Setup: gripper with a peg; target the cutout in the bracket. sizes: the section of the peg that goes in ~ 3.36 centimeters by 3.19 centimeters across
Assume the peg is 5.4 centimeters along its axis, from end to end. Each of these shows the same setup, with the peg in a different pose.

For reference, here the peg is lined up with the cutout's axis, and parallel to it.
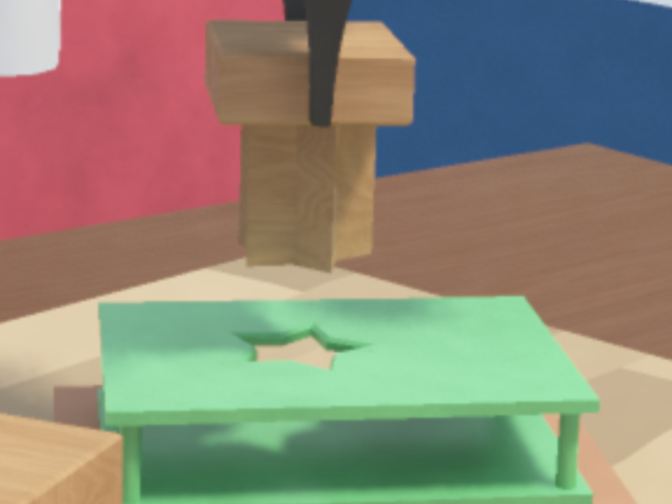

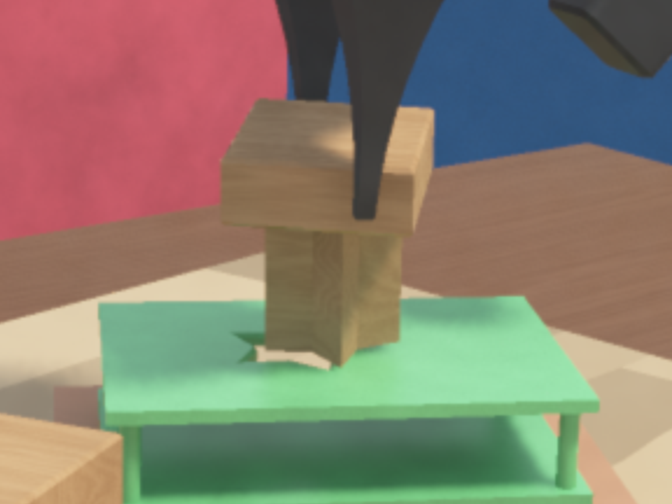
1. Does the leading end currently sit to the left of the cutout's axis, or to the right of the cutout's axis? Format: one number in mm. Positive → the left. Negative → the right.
-7.8
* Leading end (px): (329, 337)
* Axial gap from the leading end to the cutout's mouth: 2.3 mm

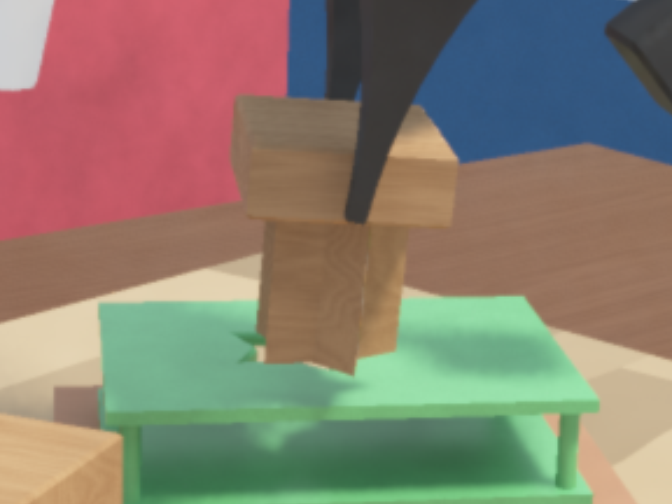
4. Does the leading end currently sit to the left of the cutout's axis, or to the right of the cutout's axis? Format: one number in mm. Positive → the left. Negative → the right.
-5.6
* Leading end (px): (321, 349)
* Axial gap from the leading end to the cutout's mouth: 10.3 mm
